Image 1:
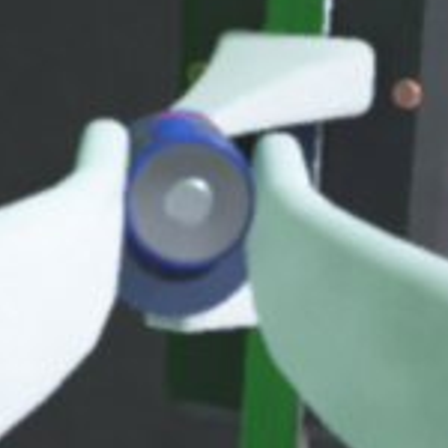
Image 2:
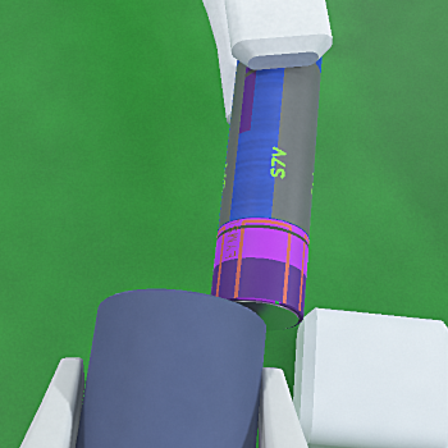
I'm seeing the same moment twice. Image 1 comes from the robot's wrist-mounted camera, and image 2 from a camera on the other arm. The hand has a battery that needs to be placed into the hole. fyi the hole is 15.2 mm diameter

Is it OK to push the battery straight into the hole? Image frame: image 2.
No. Move the battery 11.0 mm to the left. Then push it straight in.
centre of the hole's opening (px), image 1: [176, 232]
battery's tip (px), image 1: [180, 158]
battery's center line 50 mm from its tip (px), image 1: [189, 202]
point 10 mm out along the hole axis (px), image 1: [177, 243]
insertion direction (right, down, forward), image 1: [-0.04, -0.11, 0.99]
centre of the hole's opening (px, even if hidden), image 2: [182, 318]
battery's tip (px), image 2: [255, 317]
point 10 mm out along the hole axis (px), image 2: [189, 257]
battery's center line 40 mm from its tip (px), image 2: [276, 91]
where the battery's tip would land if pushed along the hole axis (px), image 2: [254, 327]
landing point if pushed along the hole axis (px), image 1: [180, 157]

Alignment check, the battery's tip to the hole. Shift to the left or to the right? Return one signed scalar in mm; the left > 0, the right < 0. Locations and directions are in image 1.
0.6

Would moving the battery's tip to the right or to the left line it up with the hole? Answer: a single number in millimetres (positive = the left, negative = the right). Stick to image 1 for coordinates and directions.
0.6
